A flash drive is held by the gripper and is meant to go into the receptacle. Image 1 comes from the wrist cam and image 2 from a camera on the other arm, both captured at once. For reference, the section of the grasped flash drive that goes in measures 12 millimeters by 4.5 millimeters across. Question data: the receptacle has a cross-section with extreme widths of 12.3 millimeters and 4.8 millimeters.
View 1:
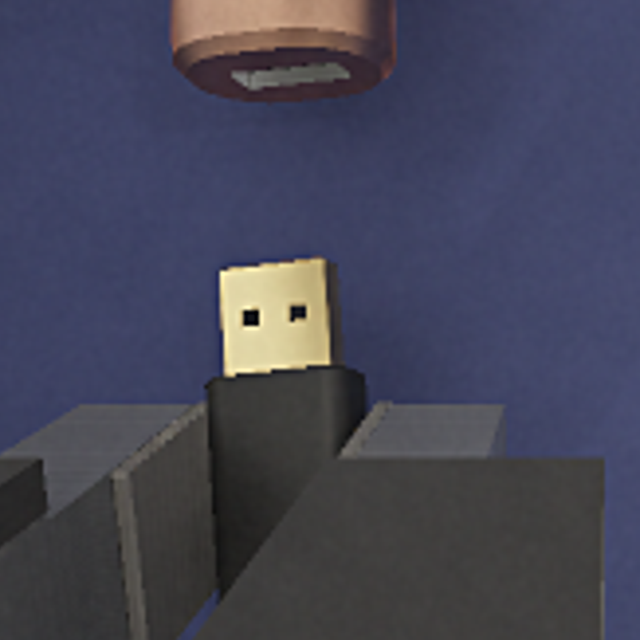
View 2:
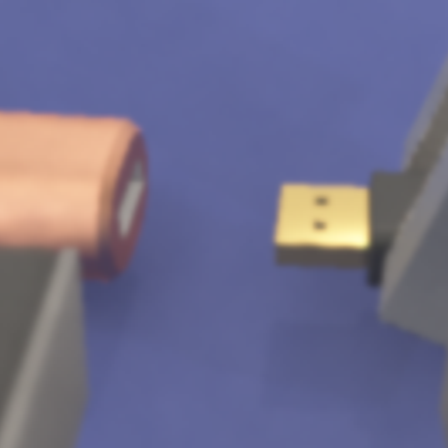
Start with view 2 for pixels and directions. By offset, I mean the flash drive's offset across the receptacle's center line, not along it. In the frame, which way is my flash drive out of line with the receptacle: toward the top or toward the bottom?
bottom
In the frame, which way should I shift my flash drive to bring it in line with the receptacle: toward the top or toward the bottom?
top
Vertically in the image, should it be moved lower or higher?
Higher
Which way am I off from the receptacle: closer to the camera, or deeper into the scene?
Closer to the camera.
